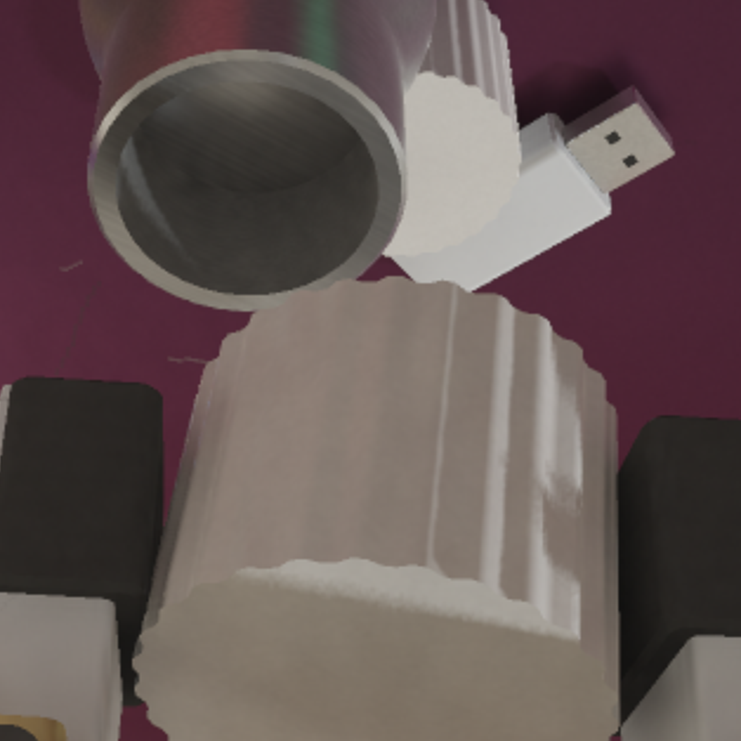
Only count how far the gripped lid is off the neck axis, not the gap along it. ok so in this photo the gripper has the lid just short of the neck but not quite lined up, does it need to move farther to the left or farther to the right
farther to the left
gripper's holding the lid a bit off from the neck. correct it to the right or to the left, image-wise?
to the left
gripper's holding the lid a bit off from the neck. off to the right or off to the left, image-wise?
to the right
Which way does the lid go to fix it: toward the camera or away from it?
Toward the camera, 9.5 mm.
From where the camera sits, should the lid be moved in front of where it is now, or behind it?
in front
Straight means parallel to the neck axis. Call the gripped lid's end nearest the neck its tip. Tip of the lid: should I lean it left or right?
Left.
